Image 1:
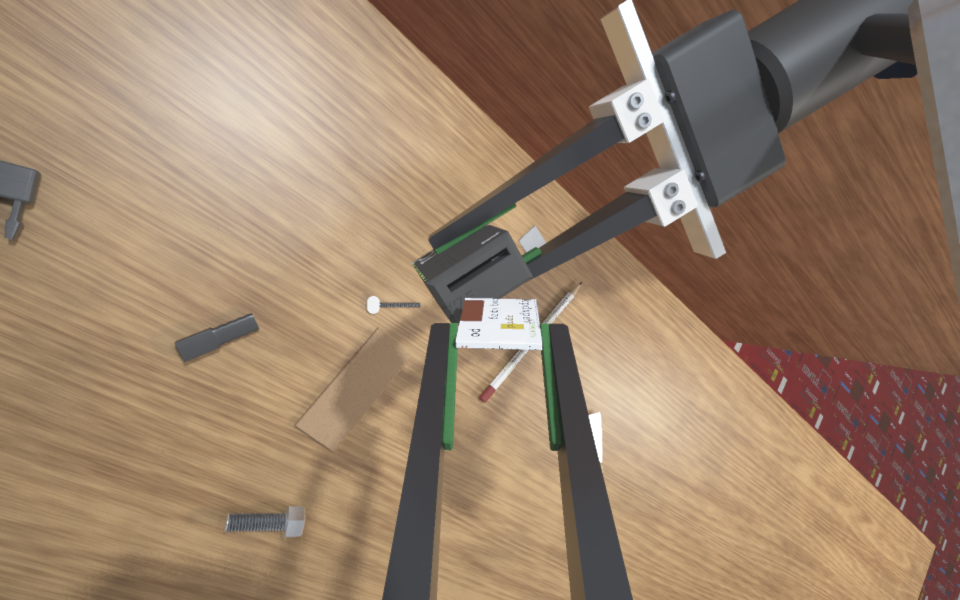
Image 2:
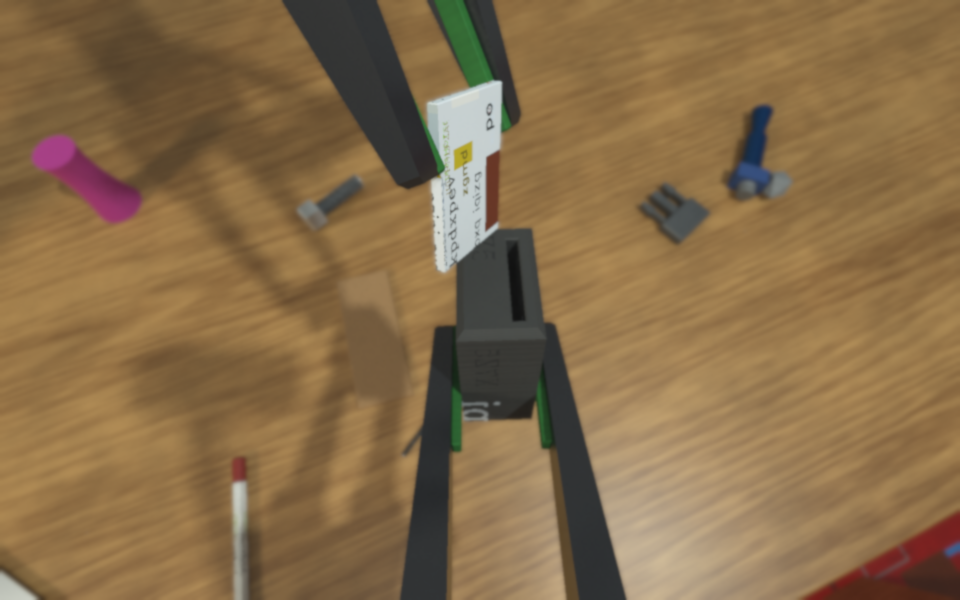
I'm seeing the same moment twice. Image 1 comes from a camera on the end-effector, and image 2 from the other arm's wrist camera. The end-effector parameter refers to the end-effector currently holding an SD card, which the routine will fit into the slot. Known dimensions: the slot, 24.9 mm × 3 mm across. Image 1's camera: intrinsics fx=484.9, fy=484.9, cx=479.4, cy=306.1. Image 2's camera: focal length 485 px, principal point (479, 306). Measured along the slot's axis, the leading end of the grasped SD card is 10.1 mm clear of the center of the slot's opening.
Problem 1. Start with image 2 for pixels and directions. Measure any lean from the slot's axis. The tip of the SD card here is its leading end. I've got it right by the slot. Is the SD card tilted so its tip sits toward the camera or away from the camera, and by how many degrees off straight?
Tip toward the camera, 20°
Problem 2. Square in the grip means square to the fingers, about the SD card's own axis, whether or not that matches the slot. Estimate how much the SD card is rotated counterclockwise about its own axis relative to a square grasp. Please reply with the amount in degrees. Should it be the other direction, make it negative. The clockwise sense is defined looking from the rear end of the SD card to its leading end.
0
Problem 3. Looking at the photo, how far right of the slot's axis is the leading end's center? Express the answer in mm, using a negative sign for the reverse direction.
-10
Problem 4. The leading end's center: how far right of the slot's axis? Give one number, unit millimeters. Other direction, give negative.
-10
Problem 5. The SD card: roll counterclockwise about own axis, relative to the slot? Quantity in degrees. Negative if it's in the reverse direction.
-30
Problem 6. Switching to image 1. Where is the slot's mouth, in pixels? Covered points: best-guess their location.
(478, 270)
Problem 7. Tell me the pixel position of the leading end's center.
(500, 301)
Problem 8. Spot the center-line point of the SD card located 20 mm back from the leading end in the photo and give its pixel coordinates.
(499, 327)
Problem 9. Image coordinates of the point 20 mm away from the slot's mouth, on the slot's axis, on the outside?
(494, 281)
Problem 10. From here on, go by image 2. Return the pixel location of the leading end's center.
(469, 248)
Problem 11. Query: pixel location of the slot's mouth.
(515, 276)
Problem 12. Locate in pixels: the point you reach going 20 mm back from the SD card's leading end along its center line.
(468, 156)
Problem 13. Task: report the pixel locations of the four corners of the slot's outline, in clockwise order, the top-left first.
(505, 239), (517, 238), (525, 320), (512, 320)
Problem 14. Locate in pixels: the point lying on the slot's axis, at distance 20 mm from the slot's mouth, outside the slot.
(519, 213)
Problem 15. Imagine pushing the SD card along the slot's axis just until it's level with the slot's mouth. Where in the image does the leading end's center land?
(470, 277)
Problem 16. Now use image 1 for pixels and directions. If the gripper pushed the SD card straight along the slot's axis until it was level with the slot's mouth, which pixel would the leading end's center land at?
(492, 294)
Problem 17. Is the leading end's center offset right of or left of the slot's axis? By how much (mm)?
5 mm right
